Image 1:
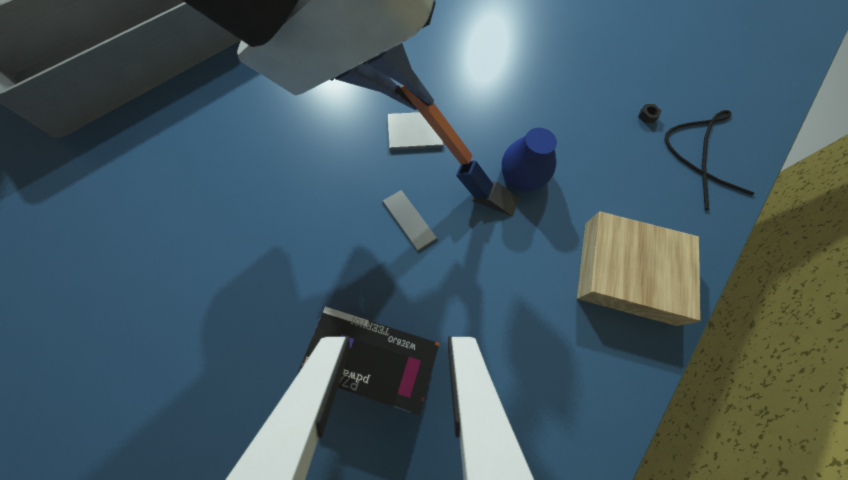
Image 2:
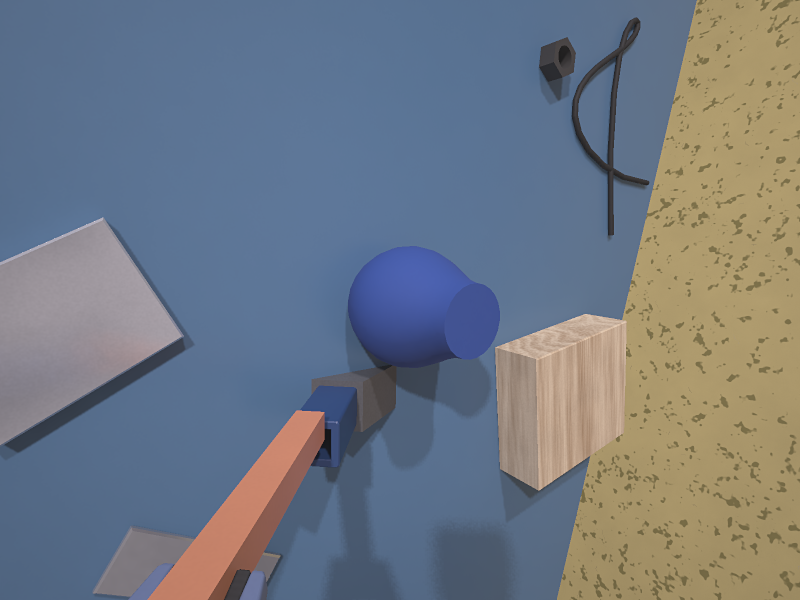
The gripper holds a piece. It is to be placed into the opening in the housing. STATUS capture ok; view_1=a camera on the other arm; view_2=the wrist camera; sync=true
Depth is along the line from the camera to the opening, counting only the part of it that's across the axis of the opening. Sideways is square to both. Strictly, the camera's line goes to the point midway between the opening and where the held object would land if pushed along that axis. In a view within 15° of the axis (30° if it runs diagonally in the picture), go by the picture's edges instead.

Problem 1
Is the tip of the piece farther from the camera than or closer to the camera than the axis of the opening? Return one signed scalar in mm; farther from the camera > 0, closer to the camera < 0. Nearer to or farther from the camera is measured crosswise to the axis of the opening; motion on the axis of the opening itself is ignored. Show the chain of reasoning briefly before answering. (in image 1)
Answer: Image 1: tip at (467, 160), opening at (465, 167)
Image 2: tip at (311, 424), opening at (314, 444)
Let g be the gap along the axis, d the offset away from image 1's camera, and s the offset to the right in image 1
s ≈ 4.5 mm
In image 1 it looks 4.0 mm out along the axis: 0.82 g + 0.58 d - 0.01 s = 4.0
In image 2 it looks -3.9 mm across the axis (right is positive): -0.97 d + 0.24 s = -3.9
Solving: g = 1.3 mm, d = 5.1 mm
Final answer: +5.1

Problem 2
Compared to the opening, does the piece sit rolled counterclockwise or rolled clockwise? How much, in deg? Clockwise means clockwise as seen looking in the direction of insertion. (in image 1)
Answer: 0°

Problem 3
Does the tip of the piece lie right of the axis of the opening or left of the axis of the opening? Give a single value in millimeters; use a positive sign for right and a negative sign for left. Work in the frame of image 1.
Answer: +4.5
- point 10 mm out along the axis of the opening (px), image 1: (459, 159)
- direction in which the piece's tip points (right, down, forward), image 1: [0.58, 0.52, 0.63]
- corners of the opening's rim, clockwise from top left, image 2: (299, 428), (330, 429), (330, 460), (299, 458)
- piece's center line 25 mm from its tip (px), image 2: (283, 466)
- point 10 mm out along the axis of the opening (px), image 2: (305, 460)
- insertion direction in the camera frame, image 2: [0.08, -0.14, 0.99]
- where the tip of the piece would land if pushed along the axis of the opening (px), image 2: (312, 422)
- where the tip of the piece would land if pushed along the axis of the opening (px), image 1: (467, 161)
